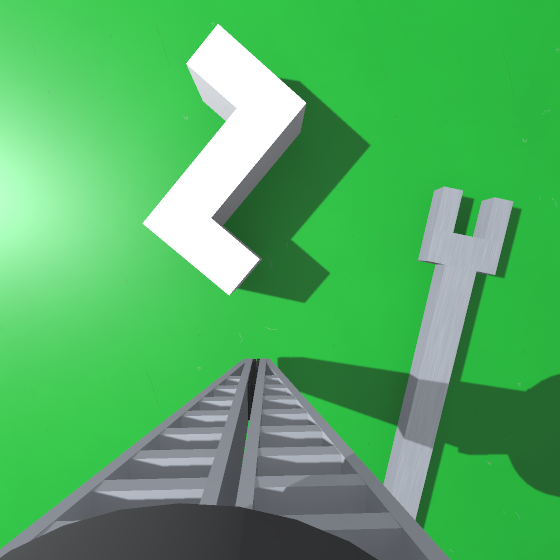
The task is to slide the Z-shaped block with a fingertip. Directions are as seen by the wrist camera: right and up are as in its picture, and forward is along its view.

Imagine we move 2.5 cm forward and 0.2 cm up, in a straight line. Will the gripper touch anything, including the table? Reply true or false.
true

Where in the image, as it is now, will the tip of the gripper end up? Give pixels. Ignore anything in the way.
(259, 357)

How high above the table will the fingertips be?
-1.0 cm

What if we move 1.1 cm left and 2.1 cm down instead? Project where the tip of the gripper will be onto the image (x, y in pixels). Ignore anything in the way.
(236, 412)

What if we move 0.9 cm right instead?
(273, 373)

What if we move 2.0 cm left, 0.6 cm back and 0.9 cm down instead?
(215, 394)
